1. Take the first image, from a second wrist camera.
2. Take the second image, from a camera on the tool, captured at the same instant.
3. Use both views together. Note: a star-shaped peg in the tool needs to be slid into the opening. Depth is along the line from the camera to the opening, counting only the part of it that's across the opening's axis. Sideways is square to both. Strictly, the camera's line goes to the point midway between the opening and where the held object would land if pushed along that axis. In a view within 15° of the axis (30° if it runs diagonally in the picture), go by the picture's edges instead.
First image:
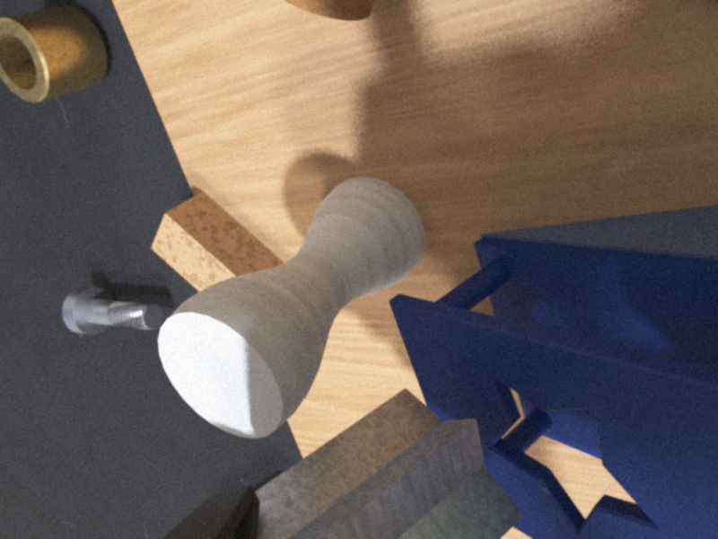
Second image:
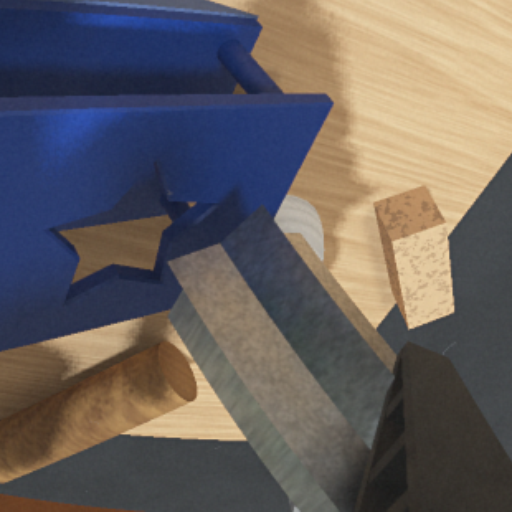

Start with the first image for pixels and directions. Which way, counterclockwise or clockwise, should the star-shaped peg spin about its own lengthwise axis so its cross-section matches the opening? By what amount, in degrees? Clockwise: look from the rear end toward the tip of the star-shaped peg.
0 degrees
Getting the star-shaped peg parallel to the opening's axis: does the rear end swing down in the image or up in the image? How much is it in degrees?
2 degrees down
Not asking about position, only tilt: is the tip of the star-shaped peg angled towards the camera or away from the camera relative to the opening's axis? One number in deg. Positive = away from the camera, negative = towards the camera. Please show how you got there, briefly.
If it were straight, the star-shaped peg would be seen about 66° from end-on
It's seen about 64° from end-on
Its rear end leans 66 - 64 = 2° towards the camera, so its tip points away from the camera
Final answer: 2
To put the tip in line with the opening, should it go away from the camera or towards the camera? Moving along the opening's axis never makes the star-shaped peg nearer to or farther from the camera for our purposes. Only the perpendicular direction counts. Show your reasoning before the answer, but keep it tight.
The first image: tip at (454, 459), opening at (555, 458)
The second image: tip at (229, 263), opening at (131, 240)
Let g be the gap along the axis, d the offset away from the first image's camera, and s the offset downward in the first image
s ≈ -10.2 mm
In the first image it looks 11.8 mm out along the axis: 0.86 g + 0.51 d + 0.03 s = 11.8
In the second image it looks 11.6 mm across the axis (right is positive): 0.97 d - 0.24 s = 11.6
Solving: g = 8.5 mm, d = 9.4 mm
Final answer: Towards
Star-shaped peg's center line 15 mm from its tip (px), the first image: (387, 514)
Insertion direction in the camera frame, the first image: [0.75, -0.47, 0.46]
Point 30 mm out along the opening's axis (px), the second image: (235, 398)
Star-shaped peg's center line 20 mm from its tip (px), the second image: (299, 364)
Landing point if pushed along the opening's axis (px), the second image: (203, 226)
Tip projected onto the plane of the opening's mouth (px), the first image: (488, 429)
